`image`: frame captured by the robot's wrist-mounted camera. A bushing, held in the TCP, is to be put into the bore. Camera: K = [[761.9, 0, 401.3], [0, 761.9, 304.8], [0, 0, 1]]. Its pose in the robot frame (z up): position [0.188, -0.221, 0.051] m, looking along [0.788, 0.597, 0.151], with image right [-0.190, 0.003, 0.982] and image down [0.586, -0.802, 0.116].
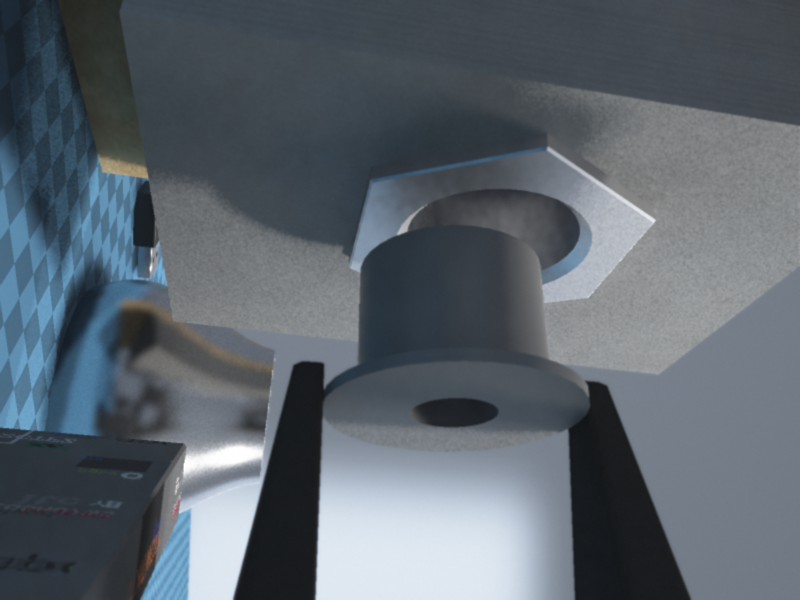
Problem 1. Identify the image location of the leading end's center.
(449, 274)
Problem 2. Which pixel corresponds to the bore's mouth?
(492, 246)
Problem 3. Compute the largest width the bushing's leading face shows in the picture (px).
180 px
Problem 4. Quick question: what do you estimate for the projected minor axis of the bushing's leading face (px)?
89 px
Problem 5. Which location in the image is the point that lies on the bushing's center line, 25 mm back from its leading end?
(454, 408)
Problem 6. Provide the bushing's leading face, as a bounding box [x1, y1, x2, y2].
[360, 225, 540, 314]
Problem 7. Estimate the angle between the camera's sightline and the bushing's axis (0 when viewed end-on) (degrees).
60.4°
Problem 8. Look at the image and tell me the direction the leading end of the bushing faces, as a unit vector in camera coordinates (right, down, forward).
[0.00, -0.89, 0.46]
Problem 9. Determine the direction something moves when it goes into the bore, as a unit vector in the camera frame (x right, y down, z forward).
[0.03, -0.89, 0.46]
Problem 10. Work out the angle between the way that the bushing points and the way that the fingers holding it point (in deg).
0.0°
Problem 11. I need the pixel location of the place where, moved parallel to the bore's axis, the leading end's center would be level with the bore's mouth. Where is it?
(449, 232)
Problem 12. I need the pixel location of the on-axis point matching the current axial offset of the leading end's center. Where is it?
(493, 288)
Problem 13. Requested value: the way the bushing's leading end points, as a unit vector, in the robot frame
[-0.16, 0.99, -0.03]
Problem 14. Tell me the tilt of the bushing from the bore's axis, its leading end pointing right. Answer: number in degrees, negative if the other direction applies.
-1.9
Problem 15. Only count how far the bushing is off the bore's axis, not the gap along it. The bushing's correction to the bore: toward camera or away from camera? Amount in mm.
Away from camera, 5.3 mm.
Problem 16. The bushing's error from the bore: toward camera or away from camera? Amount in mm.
Toward camera, 5.3 mm.
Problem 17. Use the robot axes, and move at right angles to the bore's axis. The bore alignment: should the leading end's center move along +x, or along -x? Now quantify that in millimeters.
+x, 2.9 mm
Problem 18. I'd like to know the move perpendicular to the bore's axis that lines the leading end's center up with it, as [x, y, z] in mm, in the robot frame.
[2.9, 0.5, 8.9]
